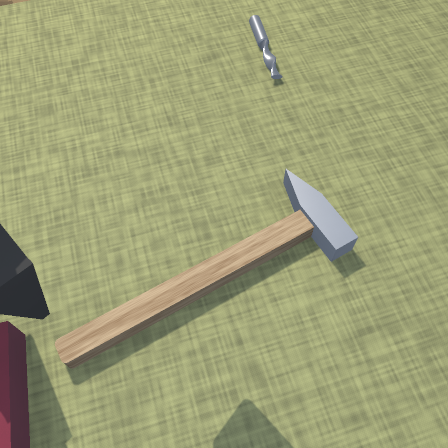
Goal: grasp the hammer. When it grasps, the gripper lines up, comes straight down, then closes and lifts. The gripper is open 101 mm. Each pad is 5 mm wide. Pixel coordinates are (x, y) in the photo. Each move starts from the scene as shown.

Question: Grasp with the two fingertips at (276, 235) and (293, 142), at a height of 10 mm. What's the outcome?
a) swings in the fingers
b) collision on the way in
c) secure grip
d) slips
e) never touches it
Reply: b

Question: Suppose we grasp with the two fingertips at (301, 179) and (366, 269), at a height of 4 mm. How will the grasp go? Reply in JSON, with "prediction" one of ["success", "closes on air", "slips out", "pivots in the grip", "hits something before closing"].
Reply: {"prediction": "slips out"}

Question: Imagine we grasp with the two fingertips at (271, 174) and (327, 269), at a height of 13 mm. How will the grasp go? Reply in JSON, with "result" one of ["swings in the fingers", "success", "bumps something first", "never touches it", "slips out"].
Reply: {"result": "success"}

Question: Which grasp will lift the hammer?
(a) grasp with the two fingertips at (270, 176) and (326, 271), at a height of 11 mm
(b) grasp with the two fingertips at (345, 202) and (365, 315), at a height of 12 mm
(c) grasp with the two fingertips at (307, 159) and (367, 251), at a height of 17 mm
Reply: (a)
